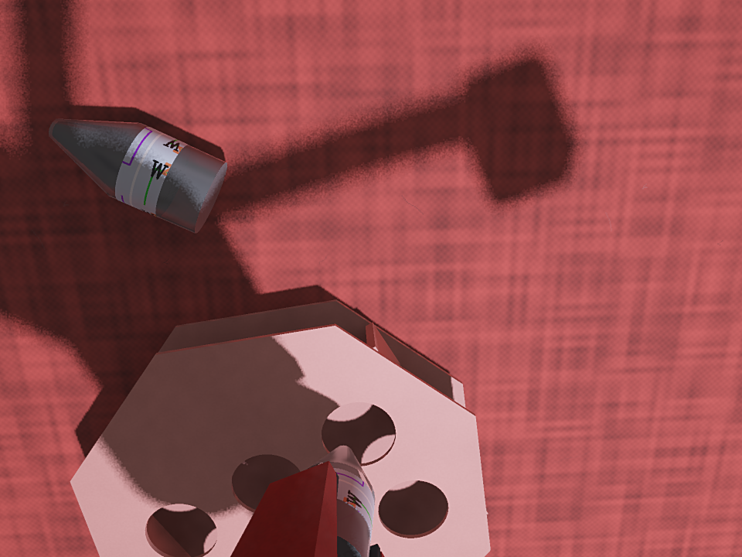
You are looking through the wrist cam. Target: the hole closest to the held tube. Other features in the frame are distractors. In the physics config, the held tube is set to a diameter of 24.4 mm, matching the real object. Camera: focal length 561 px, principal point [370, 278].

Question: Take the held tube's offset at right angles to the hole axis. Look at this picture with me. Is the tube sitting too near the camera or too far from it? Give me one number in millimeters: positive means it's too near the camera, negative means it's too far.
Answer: -2.5 mm
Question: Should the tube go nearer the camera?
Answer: Yes
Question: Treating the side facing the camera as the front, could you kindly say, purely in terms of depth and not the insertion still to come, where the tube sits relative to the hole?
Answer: Behind it
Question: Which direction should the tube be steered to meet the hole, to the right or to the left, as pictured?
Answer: It should be steered to the right.
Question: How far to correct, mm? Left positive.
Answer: -5.2 mm
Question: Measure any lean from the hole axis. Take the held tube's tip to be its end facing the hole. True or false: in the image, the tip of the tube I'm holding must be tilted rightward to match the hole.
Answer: False
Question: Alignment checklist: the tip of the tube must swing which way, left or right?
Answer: left
